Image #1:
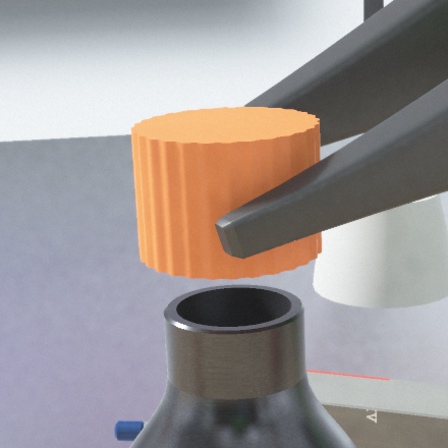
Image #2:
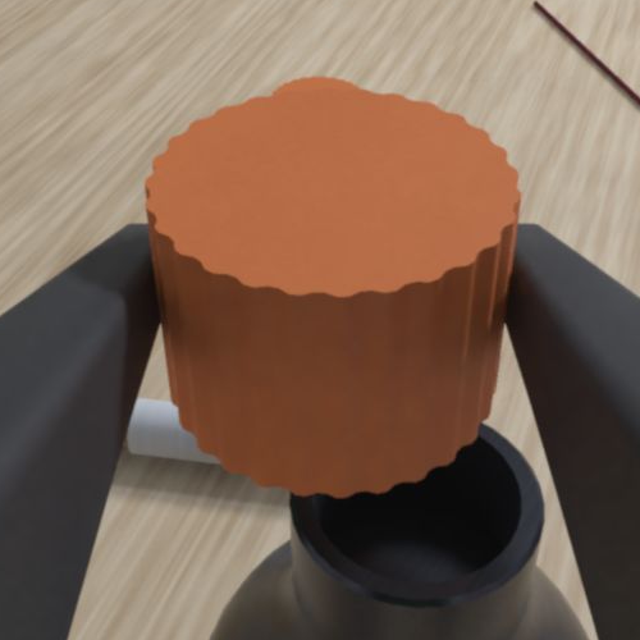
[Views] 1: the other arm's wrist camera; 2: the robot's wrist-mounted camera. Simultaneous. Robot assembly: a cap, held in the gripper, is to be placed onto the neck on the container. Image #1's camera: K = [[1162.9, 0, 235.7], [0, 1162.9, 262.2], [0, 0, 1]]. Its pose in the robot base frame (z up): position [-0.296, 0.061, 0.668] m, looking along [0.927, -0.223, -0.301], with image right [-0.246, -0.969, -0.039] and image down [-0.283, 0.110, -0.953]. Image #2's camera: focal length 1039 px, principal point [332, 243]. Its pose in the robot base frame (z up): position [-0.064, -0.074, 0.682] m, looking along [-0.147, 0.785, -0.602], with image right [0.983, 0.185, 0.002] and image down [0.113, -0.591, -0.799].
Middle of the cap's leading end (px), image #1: [231, 250]
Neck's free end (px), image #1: [233, 306]
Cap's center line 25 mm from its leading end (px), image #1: [225, 127]
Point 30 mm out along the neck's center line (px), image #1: [228, 168]
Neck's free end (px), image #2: [416, 492]
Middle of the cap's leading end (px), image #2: [332, 368]
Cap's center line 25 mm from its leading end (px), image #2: [332, 183]
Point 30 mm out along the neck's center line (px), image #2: [431, 297]
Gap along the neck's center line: 16 mm
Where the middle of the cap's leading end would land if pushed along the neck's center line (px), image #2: [332, 462]
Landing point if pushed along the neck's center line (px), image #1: [234, 324]
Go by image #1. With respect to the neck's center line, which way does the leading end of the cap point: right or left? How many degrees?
0 degrees
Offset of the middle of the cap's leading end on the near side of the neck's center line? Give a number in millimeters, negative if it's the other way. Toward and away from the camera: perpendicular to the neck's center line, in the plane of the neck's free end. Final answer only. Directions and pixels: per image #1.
11
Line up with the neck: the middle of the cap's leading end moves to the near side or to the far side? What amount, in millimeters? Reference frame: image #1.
Far side, 11 mm
